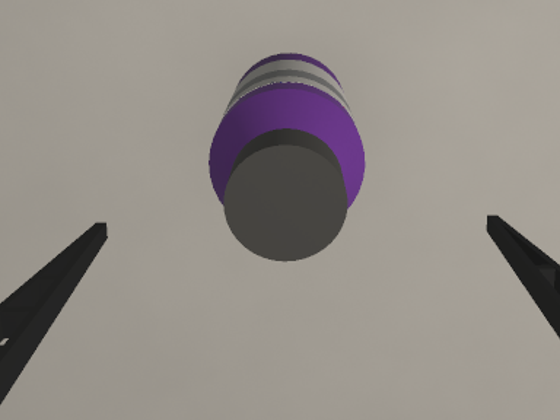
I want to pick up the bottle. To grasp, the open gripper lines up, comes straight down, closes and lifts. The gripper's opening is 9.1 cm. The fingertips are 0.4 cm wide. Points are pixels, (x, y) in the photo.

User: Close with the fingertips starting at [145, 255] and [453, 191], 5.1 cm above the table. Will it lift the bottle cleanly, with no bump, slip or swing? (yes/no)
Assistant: no
